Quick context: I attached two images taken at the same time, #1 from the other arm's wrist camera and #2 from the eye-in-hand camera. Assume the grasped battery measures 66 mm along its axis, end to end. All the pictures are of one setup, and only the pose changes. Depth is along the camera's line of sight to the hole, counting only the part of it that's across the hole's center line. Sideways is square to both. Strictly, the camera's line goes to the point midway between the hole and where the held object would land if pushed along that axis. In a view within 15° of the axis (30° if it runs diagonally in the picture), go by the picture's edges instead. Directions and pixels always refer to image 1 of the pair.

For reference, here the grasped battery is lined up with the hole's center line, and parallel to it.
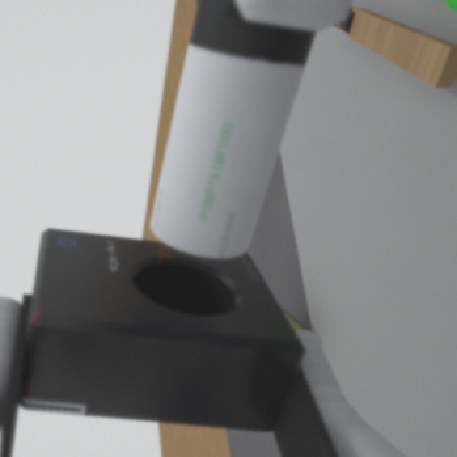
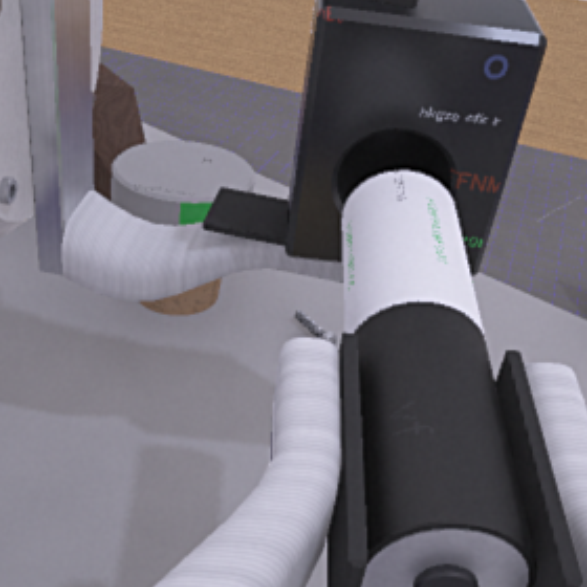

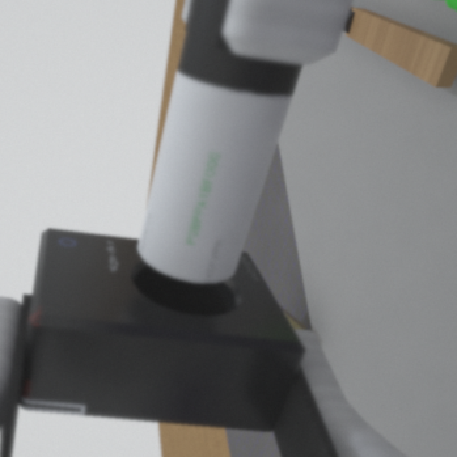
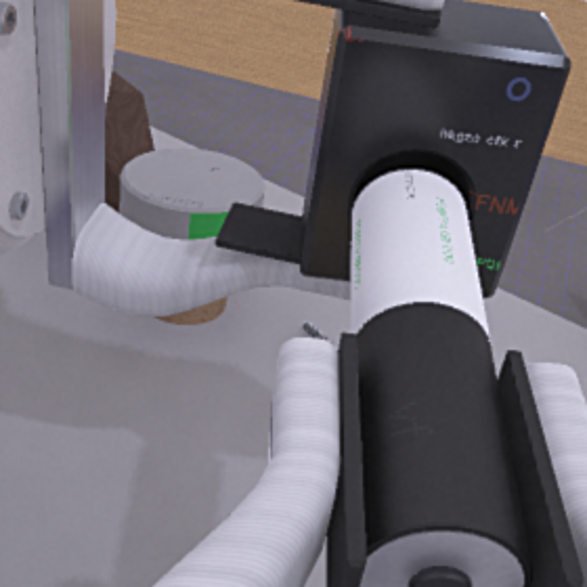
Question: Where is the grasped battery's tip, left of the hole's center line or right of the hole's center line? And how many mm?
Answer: left, 1.2 mm
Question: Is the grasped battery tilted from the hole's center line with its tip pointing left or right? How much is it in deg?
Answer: left, 1°
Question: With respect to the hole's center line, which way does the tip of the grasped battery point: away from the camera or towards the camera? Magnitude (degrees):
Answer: away, 1°
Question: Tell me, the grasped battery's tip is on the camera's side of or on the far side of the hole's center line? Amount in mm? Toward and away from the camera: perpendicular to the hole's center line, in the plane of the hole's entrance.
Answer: camera's side, 1.8 mm
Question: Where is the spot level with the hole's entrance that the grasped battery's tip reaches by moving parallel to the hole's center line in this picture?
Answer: (178, 286)

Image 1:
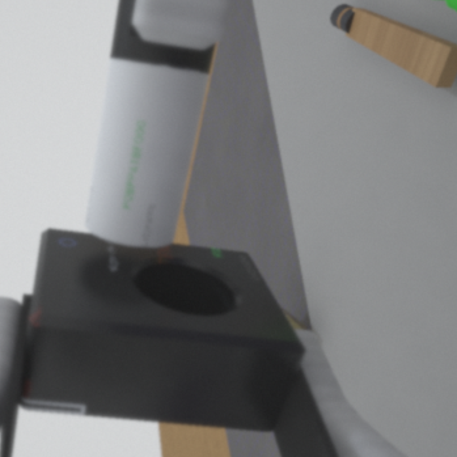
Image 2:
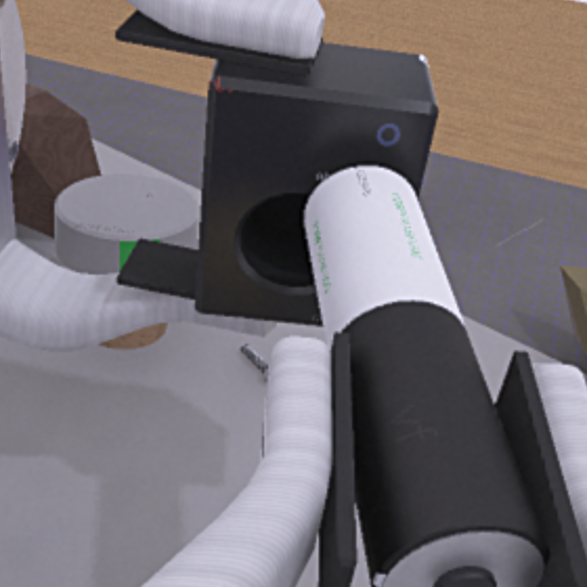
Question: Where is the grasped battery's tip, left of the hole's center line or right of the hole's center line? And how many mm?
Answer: left, 13.2 mm
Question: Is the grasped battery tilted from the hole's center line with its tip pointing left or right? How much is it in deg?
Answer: right, 1°
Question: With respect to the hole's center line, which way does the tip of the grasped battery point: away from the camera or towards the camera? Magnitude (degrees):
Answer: towards, 7°
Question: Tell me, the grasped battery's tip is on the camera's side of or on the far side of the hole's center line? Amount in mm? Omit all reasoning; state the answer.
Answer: far side, 6.3 mm
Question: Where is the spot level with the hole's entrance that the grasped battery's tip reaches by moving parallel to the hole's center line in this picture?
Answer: (124, 254)

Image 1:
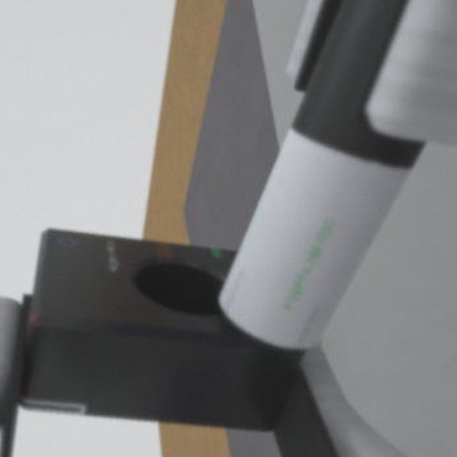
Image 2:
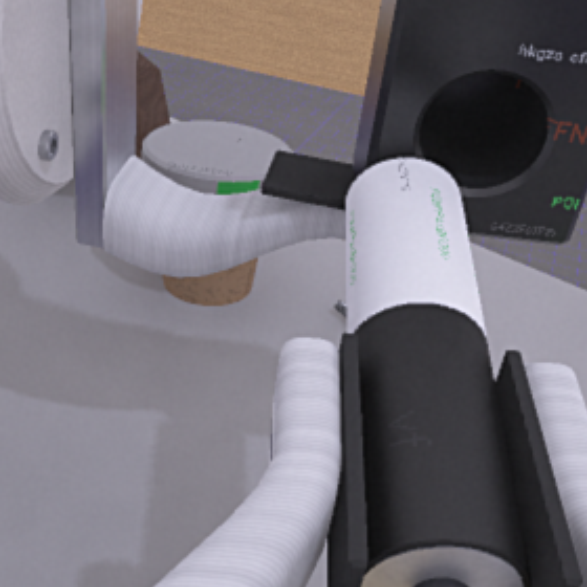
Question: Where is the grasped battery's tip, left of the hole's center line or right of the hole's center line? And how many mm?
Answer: right, 16.0 mm
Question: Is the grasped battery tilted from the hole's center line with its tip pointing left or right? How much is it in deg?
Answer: left, 5°
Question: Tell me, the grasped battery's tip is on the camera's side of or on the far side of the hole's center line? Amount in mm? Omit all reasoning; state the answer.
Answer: camera's side, 4.5 mm
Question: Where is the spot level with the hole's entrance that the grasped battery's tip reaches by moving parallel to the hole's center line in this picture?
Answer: (267, 321)
